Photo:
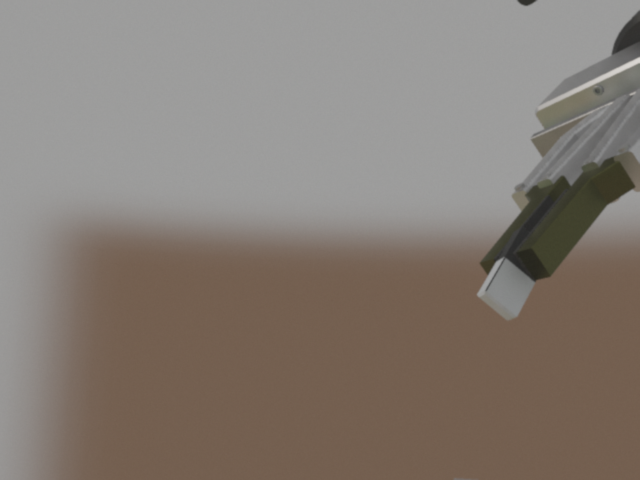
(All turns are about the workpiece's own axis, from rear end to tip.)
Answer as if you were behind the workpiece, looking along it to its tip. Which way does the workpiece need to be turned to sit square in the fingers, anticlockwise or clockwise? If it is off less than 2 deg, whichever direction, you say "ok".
Anticlockwise
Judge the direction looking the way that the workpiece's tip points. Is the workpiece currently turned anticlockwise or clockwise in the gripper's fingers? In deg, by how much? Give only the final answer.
13 deg clockwise
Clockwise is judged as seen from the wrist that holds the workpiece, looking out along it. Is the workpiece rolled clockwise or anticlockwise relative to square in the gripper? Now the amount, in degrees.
13 deg clockwise
